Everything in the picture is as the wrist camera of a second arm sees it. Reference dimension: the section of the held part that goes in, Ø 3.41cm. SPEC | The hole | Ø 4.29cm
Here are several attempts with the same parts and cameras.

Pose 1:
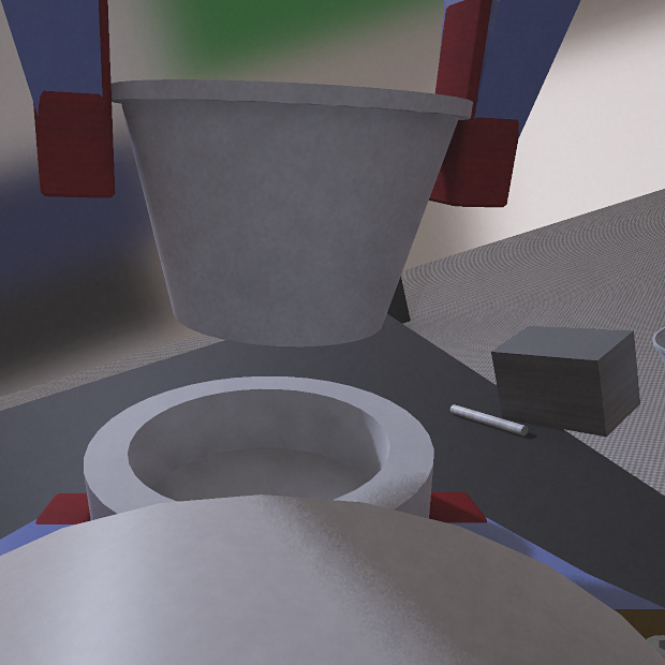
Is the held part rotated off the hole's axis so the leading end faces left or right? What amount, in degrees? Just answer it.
4° left

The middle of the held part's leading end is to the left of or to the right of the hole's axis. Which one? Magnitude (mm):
4 mm right

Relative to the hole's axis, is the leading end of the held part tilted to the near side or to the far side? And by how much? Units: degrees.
1° to the near side
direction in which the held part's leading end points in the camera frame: [-0.05, 0.93, 0.35]

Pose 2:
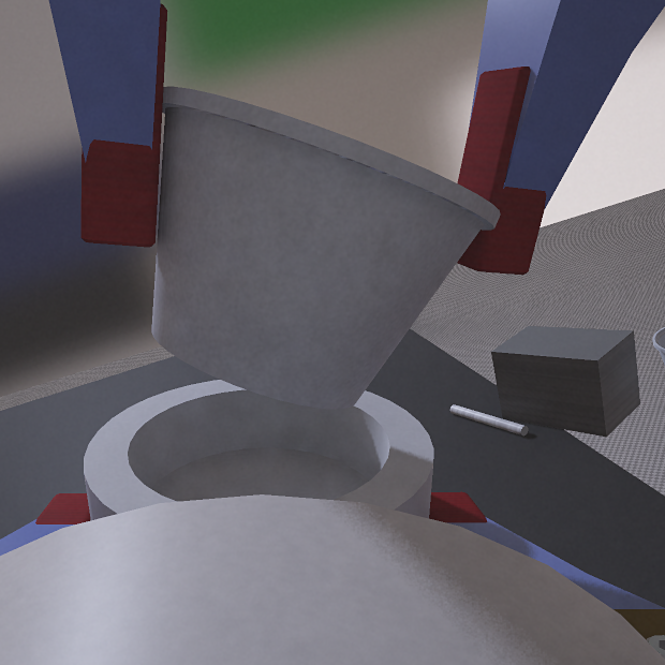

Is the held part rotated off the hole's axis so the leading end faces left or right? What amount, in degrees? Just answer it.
21° left

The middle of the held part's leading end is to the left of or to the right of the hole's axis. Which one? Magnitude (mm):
0 mm

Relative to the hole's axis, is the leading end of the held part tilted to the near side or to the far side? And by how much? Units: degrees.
6° to the near side
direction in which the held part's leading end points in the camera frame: [-0.33, 0.91, 0.24]

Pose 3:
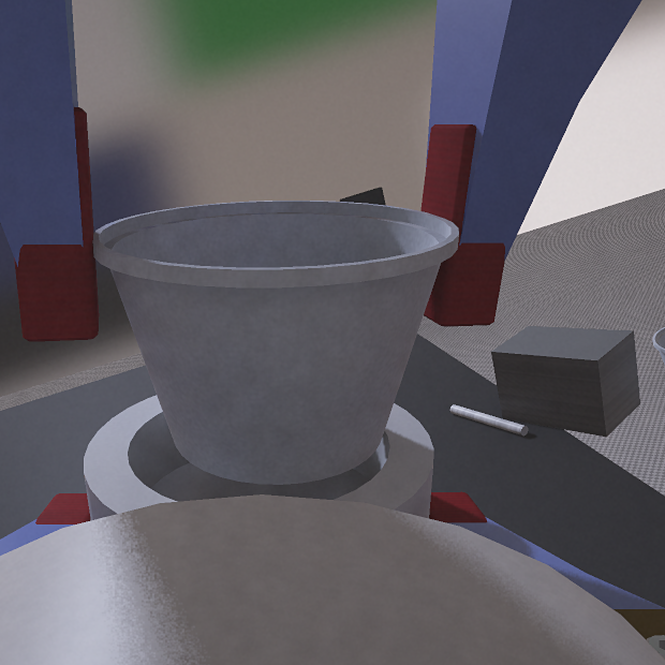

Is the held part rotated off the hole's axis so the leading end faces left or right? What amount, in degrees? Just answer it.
0°

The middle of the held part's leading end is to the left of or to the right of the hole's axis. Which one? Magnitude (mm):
3 mm right

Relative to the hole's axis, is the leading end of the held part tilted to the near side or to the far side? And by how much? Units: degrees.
2° to the far side
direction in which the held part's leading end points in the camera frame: [0.02, 0.92, 0.40]

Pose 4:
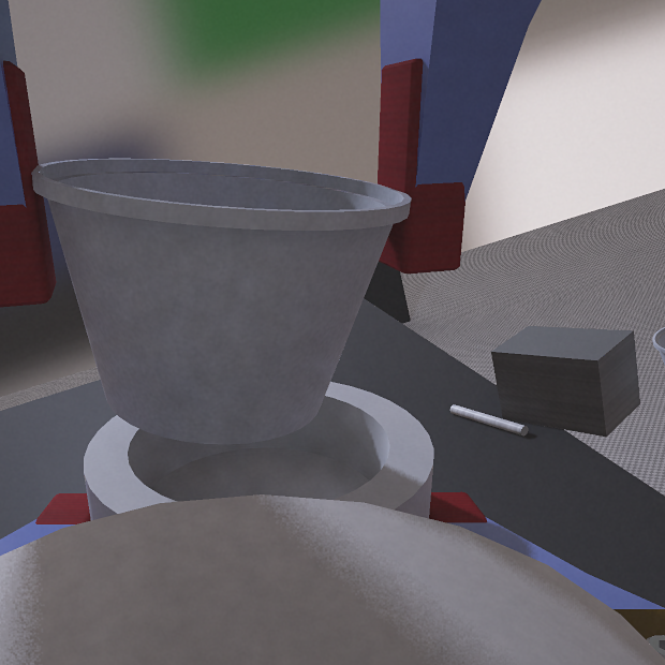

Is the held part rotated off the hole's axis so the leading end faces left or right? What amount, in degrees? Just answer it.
6° left

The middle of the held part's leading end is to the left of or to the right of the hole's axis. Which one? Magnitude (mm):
7 mm left

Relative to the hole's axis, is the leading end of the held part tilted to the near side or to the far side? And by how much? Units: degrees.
2° to the far side
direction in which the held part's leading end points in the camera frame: [-0.08, 0.92, 0.39]

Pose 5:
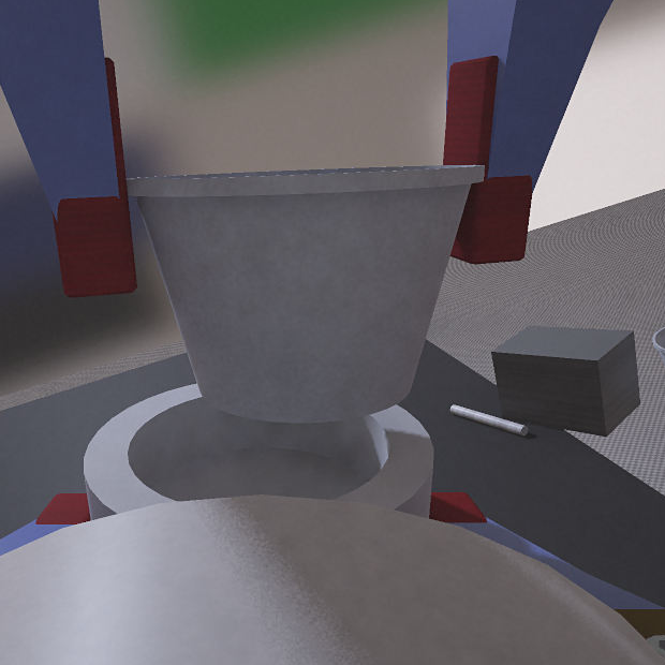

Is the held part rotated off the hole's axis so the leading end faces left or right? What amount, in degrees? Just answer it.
1° right

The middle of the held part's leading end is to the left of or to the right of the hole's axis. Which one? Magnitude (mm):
8 mm right

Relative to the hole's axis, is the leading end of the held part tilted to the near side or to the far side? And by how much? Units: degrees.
3° to the near side
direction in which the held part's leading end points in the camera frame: [0.04, 0.95, 0.32]

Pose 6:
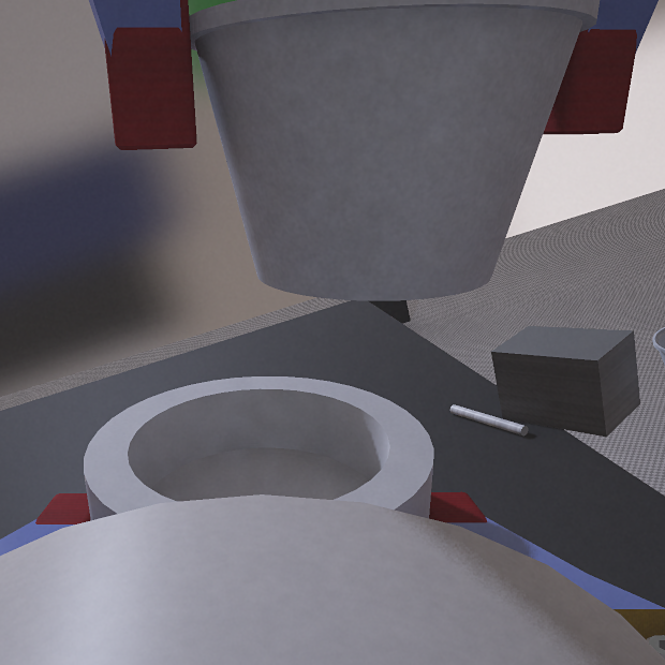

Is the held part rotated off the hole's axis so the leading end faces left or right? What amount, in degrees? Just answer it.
0°

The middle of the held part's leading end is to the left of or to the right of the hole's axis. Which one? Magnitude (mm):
18 mm right

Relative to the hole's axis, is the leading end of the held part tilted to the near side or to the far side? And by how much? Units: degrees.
0°
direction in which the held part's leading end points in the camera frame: [0.03, 0.93, 0.37]
